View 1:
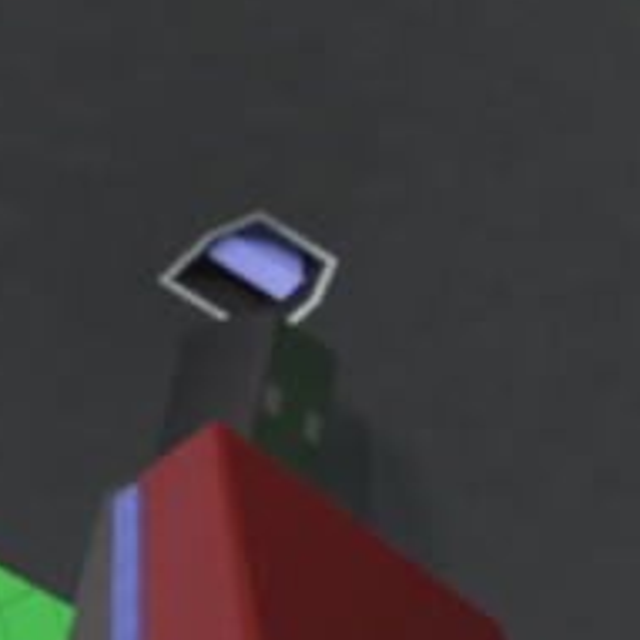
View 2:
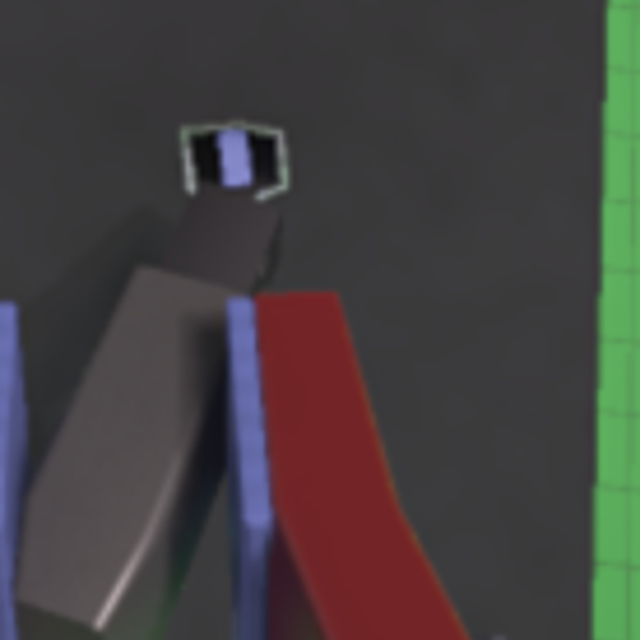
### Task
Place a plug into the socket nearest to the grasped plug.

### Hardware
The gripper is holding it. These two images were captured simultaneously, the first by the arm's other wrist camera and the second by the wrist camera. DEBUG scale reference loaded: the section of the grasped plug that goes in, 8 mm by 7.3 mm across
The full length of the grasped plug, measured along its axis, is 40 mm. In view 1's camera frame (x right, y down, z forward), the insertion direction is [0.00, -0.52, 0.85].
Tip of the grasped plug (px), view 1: [268, 345]
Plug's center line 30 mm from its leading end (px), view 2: [113, 523]
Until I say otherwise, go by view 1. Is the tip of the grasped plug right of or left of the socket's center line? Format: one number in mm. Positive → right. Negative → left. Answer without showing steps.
1
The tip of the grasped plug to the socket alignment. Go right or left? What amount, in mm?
Left, 1 mm
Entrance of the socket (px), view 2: [235, 164]
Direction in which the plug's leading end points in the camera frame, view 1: [0.23, -0.73, 0.64]
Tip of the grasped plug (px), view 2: [240, 221]
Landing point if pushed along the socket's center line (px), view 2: [236, 170]
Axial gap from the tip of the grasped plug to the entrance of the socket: 6 mm
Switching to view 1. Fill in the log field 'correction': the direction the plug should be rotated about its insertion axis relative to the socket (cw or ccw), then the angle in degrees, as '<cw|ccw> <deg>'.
ccw 5
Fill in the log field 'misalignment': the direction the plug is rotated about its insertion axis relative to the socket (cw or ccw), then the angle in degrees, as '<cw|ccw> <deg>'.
cw 5
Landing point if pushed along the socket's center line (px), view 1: [264, 280]
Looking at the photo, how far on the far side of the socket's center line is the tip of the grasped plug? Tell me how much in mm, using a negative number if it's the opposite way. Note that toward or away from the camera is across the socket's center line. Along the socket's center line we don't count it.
1
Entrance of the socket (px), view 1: [255, 275]
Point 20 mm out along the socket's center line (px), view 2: [251, 345]
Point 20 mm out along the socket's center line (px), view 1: [269, 507]
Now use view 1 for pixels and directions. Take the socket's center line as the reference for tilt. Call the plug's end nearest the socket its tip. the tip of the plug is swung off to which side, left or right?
right
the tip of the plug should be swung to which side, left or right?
left
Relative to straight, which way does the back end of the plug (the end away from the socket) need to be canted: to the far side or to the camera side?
Camera side
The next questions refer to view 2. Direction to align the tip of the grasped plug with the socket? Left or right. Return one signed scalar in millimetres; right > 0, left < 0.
0
